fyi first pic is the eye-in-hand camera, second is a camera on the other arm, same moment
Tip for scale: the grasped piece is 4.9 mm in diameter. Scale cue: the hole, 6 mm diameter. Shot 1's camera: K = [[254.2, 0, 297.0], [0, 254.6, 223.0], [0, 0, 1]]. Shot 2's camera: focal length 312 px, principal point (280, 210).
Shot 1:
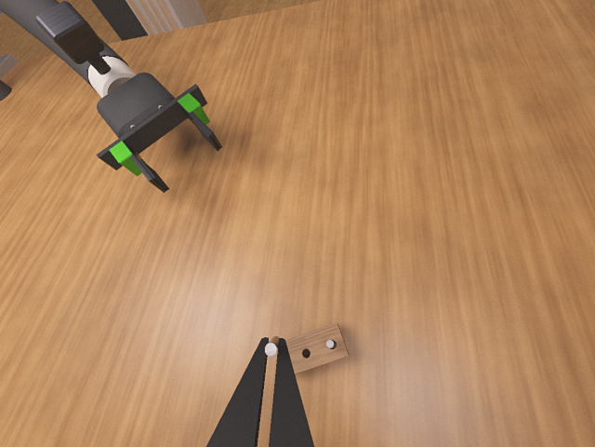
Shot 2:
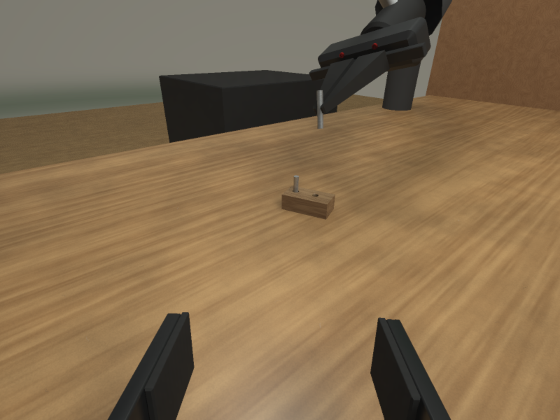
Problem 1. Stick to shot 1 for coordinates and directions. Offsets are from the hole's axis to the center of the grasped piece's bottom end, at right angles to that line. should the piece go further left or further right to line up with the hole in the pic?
further right
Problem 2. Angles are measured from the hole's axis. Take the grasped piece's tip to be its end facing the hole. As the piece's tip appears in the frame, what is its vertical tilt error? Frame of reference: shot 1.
Tip tilted up
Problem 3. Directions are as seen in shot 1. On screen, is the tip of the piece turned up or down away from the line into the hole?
up
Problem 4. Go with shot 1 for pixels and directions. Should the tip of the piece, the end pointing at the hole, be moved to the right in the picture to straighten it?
Yes
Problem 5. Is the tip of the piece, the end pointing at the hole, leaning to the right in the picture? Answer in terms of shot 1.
No
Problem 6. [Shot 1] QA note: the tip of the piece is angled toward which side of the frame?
Left
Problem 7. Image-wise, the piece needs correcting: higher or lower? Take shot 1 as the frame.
Lower
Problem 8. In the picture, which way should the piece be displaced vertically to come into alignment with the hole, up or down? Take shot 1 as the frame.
Down
